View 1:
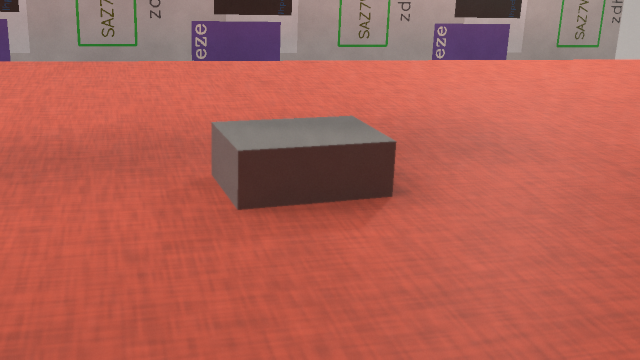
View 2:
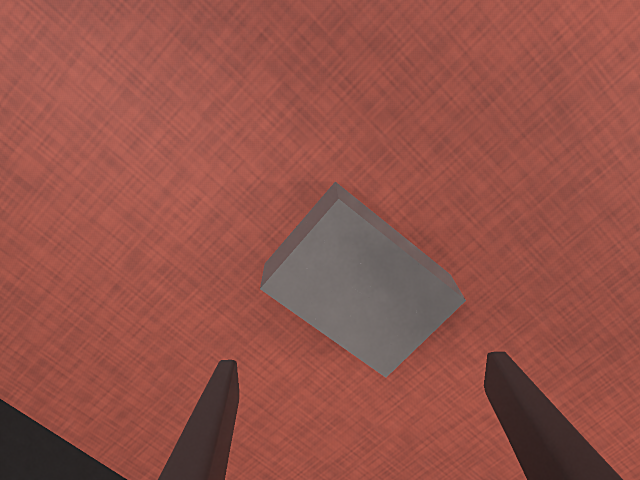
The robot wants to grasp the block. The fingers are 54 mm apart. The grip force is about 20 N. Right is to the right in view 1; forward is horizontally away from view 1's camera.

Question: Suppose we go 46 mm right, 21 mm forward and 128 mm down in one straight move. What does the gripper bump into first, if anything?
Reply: The block
